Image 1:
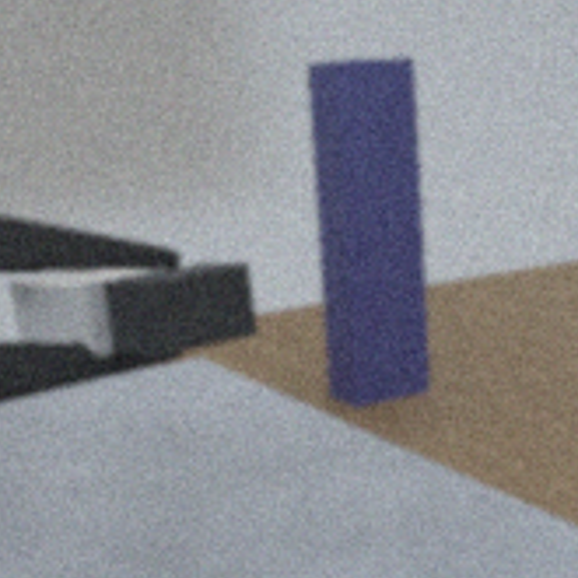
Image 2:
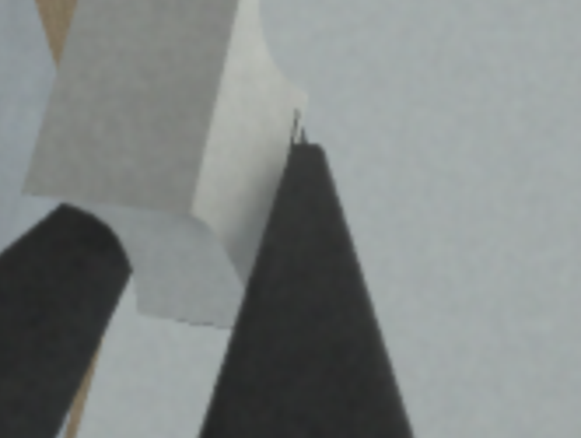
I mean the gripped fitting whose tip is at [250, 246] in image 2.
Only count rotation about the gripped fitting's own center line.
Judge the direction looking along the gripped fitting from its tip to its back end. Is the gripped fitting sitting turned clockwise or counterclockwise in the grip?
counterclockwise

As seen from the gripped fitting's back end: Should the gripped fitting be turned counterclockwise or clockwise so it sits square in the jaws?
counterclockwise
